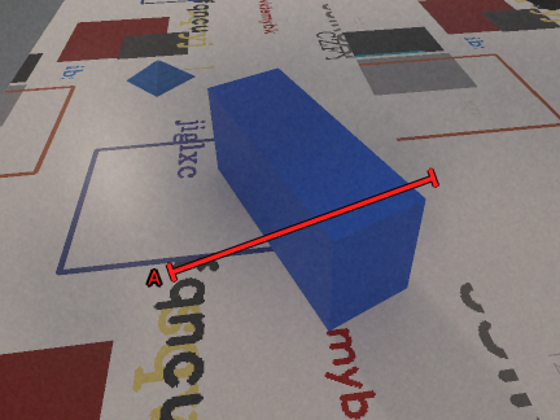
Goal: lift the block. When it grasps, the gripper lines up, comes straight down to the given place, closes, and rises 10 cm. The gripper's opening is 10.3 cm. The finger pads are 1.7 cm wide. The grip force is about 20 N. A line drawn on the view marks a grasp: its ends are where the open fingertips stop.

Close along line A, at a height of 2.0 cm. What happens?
It's held firmly, and lifts cleanly.
